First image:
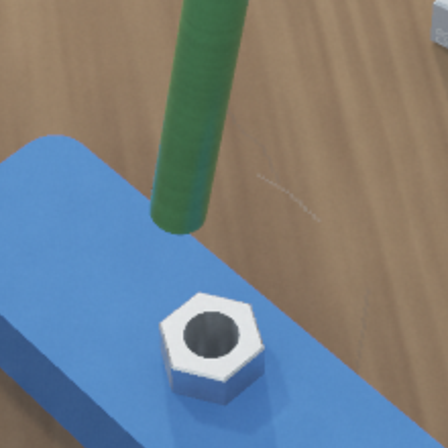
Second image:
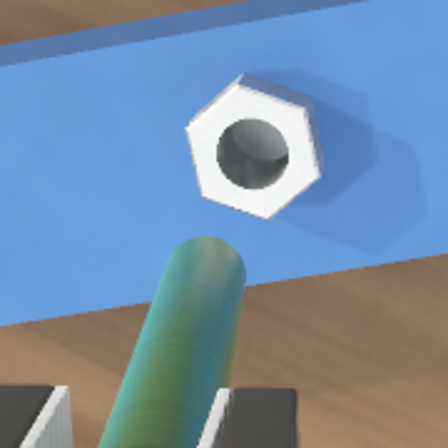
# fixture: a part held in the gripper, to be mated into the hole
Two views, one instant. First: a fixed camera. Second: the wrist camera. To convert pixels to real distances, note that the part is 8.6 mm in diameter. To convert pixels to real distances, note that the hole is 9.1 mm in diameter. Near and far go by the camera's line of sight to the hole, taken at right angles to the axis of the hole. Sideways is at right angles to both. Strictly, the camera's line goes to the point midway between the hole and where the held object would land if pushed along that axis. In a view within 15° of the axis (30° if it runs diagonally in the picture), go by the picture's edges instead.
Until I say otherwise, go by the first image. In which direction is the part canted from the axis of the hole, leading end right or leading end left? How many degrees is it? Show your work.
Leading end at [178, 211]
30 mm back along its center line: [201, 82]
If it were straight, that would be at [171, 78]
The difference has a component of 29.0 px right
At about 7.25 px/mm, that's 29.0 / 7.25 = 4.0 mm
Its tail end leans asin(4.0 / 30) = 8° that way, so its leading end points left
Answer: left, 8°
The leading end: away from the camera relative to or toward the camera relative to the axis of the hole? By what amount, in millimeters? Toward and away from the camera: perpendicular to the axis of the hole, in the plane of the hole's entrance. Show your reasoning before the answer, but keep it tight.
The first image: leading end at [178, 211], hole at [211, 334]
The second image: leading end at [205, 275], hole at [252, 154]
Let g be the gap along the axis, d the offset away from the first image's camera, and s the offset to the right in the first image
s ≈ -4.4 mm
In the first image it looks 18.2 mm out along the axis: 0.56 g + 0.83 d + 0.01 s = 18.2
In the second image it looks 1.0 mm across the axis (right is positive): -1.0 d + 0.09 s = 1.0
Solving: g = 34.6 mm, d = -1.4 mm
Answer: toward, 1.4 mm
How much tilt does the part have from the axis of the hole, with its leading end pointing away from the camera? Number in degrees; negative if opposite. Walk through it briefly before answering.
Leading end at [178, 211]
30 mm back along its center line: [201, 82]
If it were straight, that would be at [171, 78]
The difference has a component of 3.8 px toward the camera
At about 5.5 px/mm, that's 3.8 / 5.5 = 0.7 mm
Its tail end leans asin(0.7 / 30) = 1° that way, so its leading end points away from the camera
Answer: 1
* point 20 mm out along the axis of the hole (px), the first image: [209, 260]
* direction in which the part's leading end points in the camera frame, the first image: [-0.09, 0.66, 0.74]
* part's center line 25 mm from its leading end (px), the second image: [190, 334]
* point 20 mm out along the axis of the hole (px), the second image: [231, 198]
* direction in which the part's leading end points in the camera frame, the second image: [-0.05, -0.29, 0.96]
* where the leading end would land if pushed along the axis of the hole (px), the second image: [245, 189]
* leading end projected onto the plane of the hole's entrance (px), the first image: [184, 342]
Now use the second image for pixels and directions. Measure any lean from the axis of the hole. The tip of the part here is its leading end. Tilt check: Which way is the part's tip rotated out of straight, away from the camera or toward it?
The tip is rotated 7° away from the camera.
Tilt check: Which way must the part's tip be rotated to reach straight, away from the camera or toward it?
The tip must be rotated 7° toward the camera.
